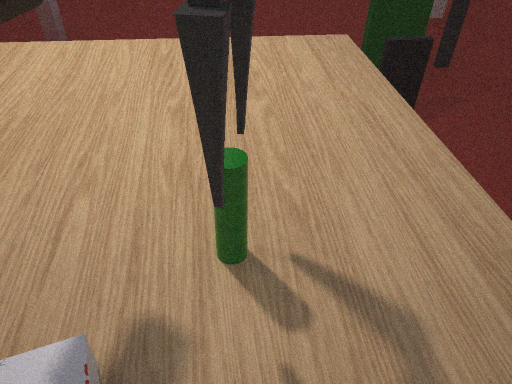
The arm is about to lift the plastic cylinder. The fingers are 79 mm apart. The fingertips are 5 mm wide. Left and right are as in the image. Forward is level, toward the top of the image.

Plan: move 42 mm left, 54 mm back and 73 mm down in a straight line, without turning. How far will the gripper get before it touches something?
All the way
